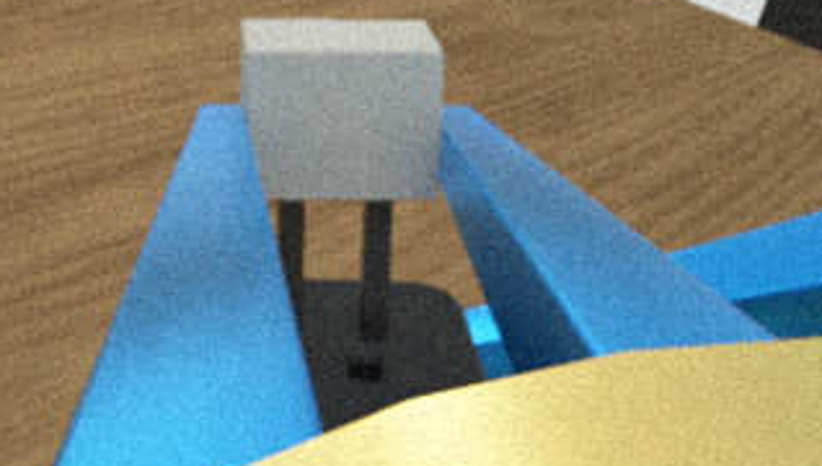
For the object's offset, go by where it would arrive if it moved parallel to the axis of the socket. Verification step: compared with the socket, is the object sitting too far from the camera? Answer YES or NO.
NO
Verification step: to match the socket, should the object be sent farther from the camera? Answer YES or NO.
YES
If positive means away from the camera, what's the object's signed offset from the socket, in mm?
-4.3 mm
